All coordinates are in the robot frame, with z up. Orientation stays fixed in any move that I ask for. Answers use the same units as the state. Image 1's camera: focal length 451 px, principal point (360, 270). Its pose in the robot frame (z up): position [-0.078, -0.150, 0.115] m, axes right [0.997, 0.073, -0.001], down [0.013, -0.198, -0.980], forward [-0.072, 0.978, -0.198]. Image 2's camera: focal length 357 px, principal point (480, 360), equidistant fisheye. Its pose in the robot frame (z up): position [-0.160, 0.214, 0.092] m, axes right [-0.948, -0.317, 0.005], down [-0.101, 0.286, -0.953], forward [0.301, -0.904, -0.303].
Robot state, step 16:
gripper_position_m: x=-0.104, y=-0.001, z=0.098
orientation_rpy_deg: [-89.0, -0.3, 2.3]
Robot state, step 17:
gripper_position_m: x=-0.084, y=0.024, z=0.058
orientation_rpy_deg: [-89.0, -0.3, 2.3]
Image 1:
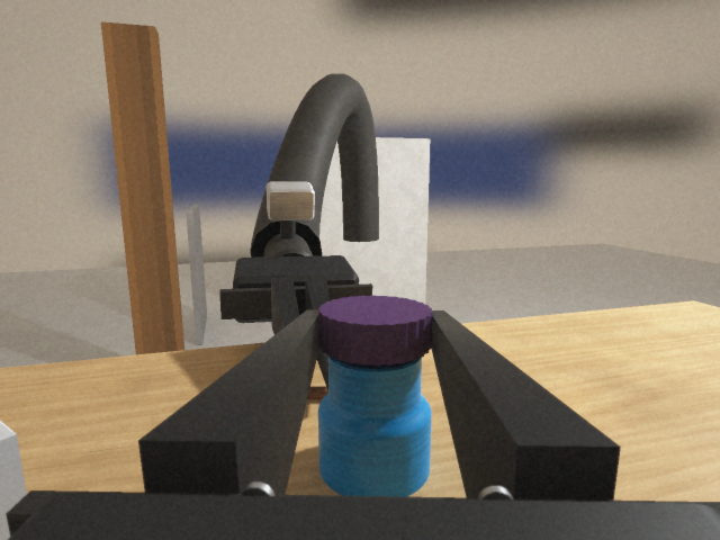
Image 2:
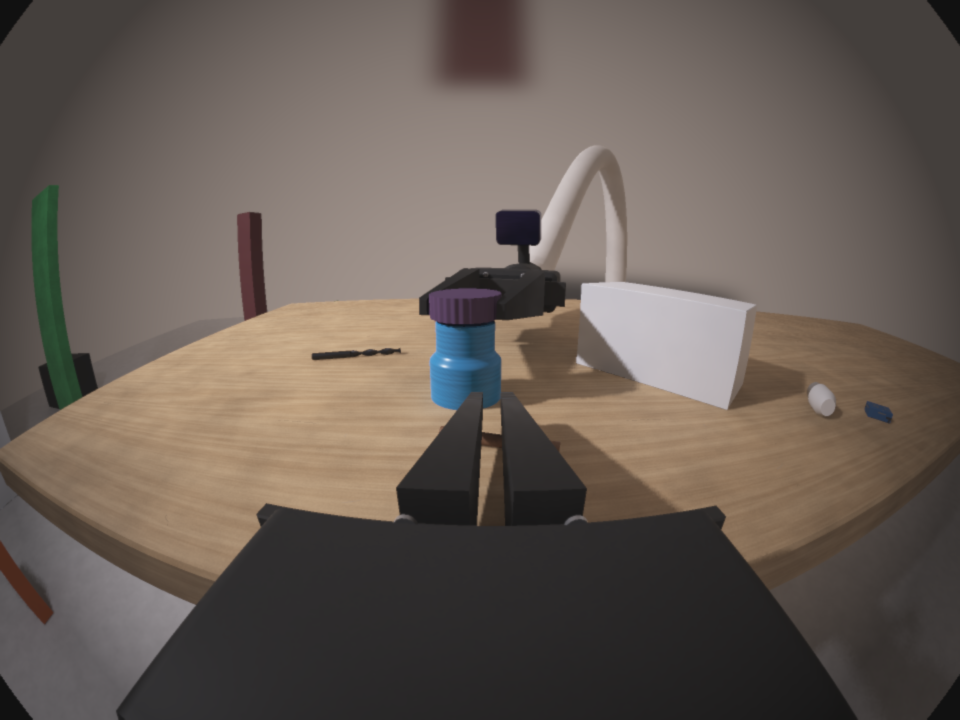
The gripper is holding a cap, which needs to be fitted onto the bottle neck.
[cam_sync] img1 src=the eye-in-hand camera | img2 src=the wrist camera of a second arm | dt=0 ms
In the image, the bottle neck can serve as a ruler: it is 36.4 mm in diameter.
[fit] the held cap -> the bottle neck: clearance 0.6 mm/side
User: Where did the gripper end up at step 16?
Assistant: x=-0.104, y=-0.001, z=0.098
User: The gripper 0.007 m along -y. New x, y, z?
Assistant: x=-0.084, y=0.017, z=0.058
